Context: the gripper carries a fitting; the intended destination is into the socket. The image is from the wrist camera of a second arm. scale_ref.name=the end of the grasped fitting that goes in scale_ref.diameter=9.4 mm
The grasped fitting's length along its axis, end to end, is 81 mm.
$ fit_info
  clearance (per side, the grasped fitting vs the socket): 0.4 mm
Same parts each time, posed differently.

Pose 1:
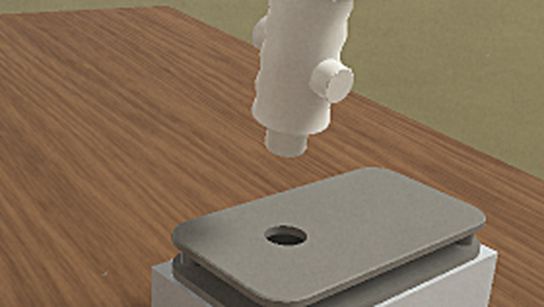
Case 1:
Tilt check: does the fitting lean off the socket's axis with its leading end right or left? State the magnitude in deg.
5° left
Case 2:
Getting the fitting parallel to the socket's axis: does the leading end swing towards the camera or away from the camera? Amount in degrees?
9° towards

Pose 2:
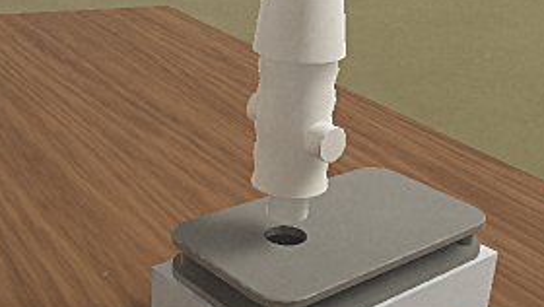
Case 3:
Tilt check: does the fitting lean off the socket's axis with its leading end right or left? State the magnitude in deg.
0°
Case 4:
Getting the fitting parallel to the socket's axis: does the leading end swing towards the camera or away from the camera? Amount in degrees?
0°

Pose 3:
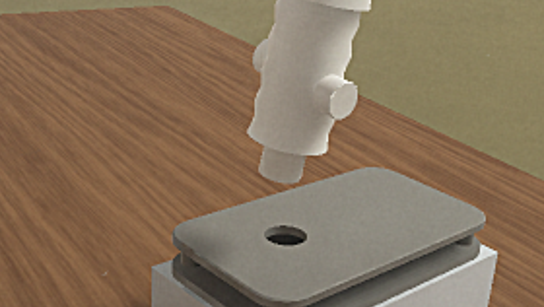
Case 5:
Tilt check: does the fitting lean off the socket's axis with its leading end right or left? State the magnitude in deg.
9° left
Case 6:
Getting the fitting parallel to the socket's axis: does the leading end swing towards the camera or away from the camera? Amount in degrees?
3° away

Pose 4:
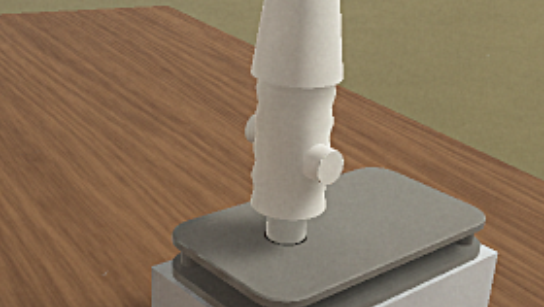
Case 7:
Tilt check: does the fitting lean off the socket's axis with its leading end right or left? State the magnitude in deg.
0°
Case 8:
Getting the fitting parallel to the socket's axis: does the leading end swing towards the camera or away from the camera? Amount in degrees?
0°

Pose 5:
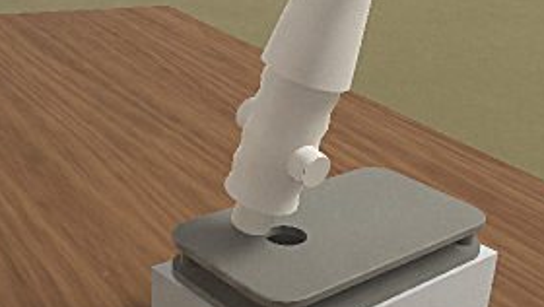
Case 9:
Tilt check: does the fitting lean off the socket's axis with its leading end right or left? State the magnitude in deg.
15° left
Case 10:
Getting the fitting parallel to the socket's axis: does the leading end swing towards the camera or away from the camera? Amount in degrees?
2° towards

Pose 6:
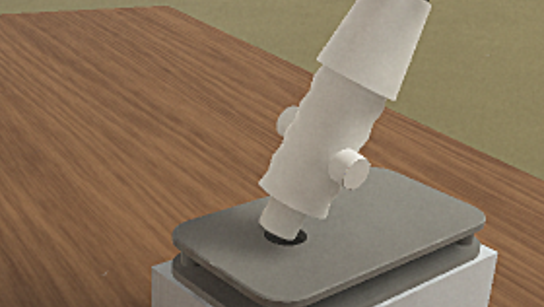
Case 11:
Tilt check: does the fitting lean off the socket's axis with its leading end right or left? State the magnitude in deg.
23° left
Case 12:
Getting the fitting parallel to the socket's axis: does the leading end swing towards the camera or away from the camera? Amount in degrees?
11° away

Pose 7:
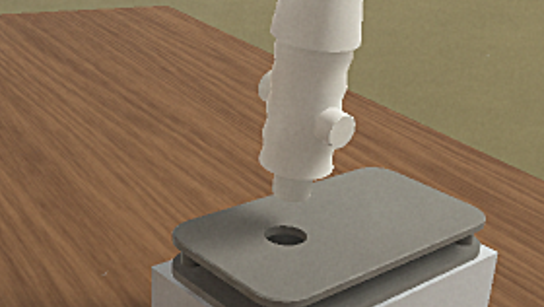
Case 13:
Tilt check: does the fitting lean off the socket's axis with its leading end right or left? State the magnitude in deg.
4° left
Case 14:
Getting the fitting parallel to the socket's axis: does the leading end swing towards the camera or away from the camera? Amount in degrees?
4° towards

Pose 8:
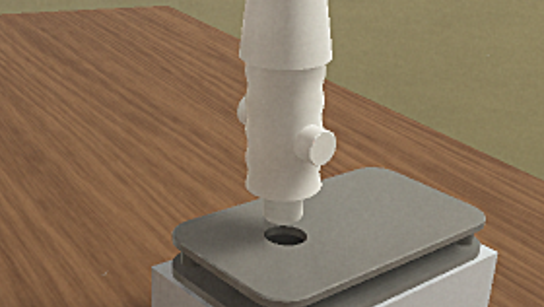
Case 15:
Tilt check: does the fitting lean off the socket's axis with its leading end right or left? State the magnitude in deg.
3° right
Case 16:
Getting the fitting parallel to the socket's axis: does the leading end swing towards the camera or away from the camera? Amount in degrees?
3° towards
